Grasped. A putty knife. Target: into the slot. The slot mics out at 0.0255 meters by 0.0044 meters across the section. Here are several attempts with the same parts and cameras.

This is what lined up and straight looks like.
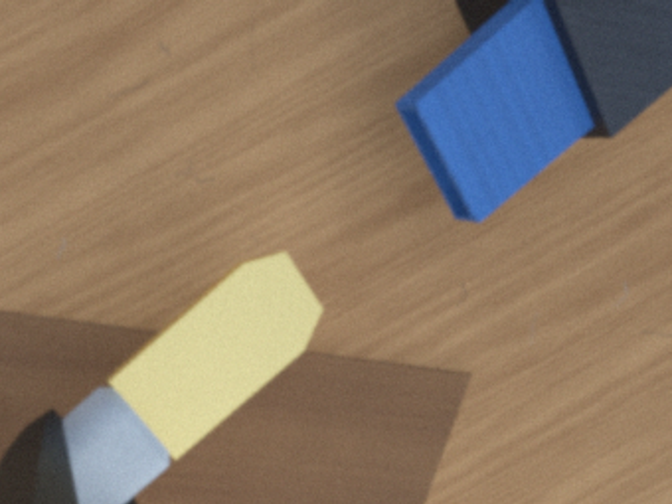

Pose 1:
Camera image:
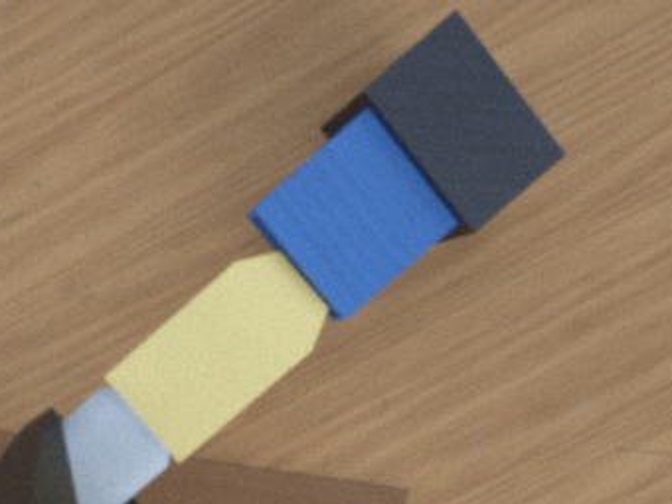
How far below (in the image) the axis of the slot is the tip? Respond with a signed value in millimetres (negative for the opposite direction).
3.1
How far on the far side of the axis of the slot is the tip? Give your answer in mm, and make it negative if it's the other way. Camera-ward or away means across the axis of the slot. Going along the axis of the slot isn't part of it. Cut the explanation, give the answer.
0.8
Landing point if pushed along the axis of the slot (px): (303, 279)

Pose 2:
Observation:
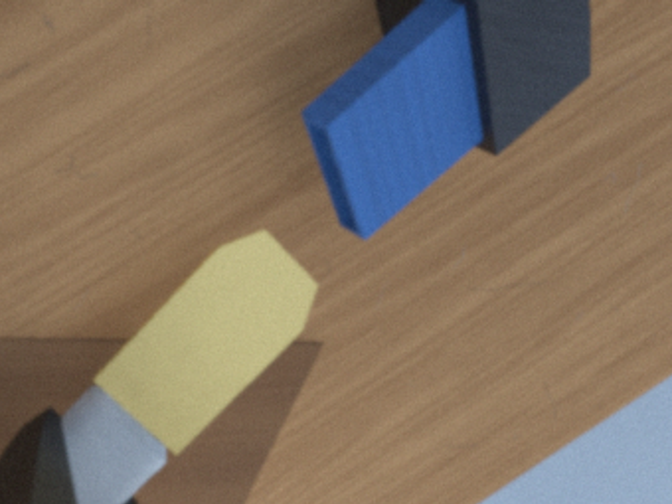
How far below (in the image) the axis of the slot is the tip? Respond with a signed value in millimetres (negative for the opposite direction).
5.5
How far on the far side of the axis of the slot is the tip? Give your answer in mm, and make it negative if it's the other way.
5.8
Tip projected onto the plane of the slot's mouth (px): (343, 211)

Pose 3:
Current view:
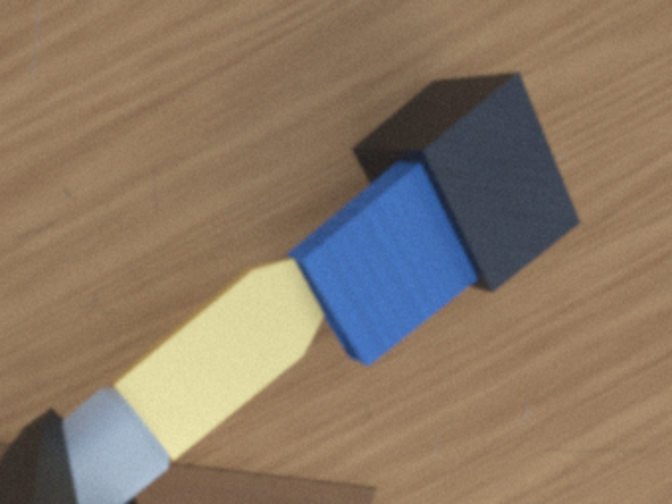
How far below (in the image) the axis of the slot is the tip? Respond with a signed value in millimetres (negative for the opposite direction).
-6.4
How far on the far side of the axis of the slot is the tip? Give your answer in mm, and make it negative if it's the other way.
-3.1
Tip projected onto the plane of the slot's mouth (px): (310, 285)

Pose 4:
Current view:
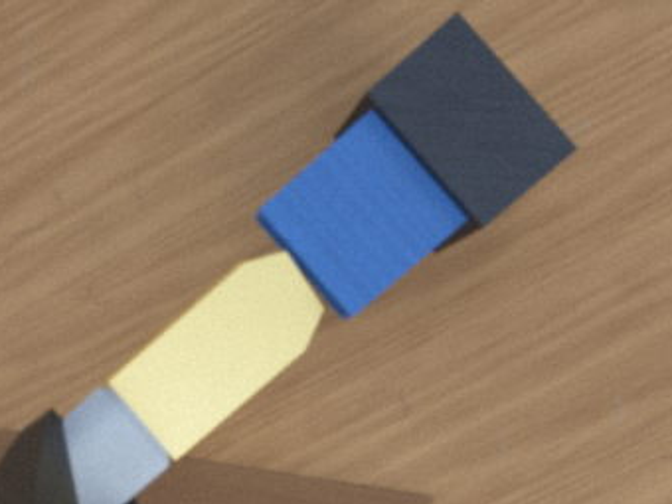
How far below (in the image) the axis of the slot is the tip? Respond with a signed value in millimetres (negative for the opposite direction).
2.3
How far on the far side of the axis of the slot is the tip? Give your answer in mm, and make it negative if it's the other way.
-2.3
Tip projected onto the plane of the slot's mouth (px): (312, 273)

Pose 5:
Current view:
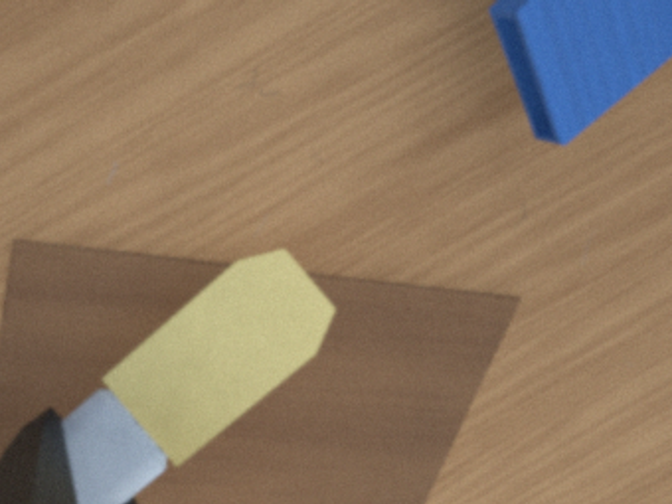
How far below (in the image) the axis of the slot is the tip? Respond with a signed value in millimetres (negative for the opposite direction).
1.9
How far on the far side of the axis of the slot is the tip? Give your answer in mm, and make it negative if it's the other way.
1.1
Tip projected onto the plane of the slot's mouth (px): (530, 90)

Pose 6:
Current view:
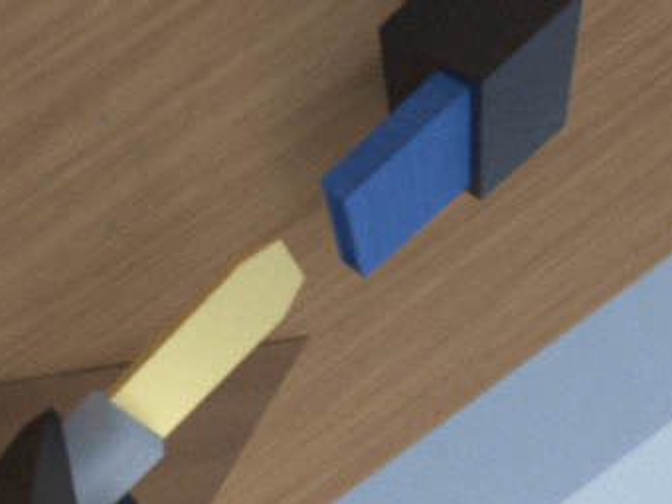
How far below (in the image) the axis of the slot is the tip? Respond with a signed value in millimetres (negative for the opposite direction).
-3.2
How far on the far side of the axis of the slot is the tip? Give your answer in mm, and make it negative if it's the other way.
-9.2
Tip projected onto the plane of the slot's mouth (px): (343, 210)

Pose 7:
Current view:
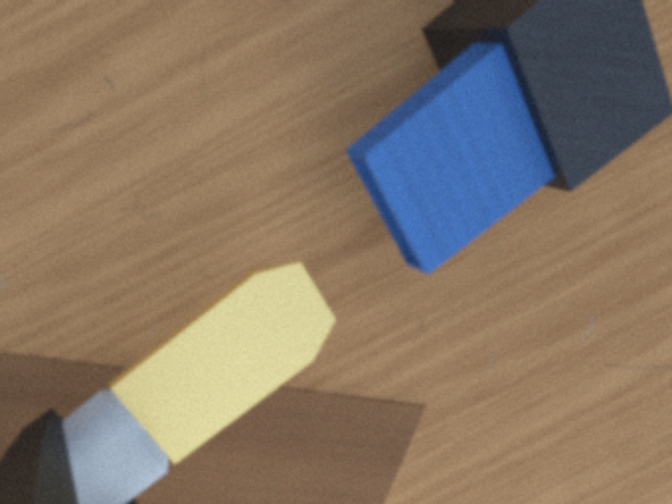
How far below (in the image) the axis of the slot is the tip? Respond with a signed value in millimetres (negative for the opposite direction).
3.2
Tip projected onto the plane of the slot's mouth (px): (397, 227)
